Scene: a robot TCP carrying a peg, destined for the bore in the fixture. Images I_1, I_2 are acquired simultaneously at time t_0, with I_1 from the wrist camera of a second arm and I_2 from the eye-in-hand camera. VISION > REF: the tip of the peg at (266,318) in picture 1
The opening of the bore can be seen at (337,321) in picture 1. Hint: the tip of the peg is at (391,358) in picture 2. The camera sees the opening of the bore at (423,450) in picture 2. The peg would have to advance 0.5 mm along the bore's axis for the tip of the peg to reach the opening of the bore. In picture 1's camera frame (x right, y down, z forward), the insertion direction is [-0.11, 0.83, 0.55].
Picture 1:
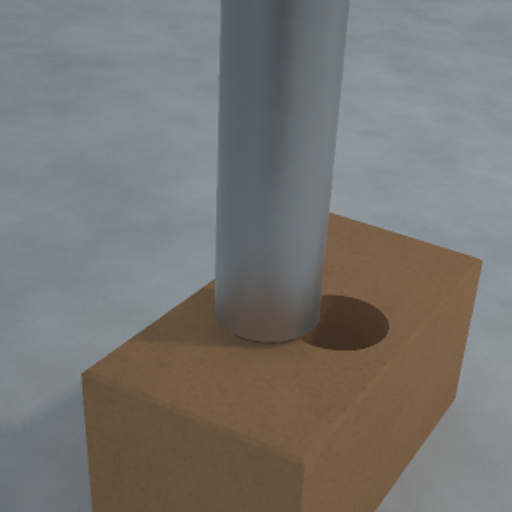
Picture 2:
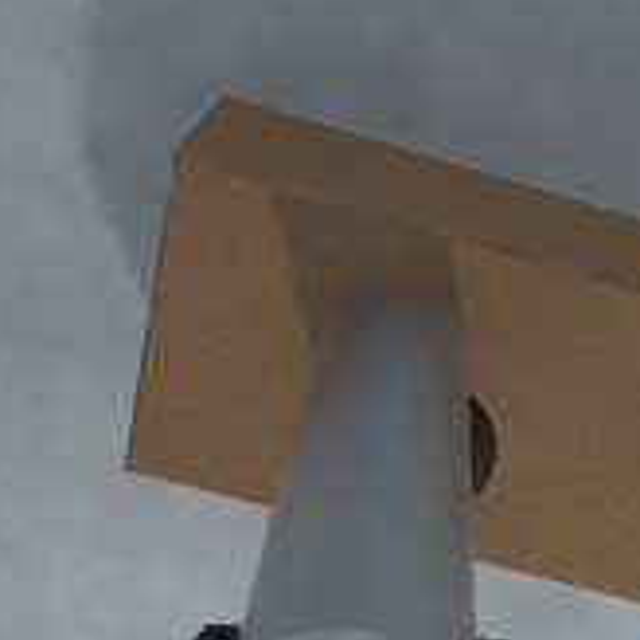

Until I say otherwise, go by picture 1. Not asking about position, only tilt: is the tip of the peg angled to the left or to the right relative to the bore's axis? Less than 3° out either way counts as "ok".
ok
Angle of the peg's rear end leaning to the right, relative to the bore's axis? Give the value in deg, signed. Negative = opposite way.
0
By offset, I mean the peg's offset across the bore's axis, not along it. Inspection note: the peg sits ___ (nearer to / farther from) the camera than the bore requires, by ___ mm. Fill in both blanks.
Nearer to, 2.4 mm
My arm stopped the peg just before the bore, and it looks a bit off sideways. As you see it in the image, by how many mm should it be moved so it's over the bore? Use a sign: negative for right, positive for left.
-20.5 mm
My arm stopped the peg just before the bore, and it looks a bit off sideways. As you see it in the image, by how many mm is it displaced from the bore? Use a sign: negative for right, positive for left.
+20.5 mm
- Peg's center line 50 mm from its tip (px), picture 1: (276,156)
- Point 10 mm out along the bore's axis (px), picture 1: (340,292)
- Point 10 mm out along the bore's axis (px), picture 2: (422,470)
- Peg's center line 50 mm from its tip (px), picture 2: (379,464)
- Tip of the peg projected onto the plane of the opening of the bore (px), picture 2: (391,357)
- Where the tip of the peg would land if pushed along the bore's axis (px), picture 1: (266,320)
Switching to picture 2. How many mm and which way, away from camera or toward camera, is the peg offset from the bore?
19.2 mm toward the camera.
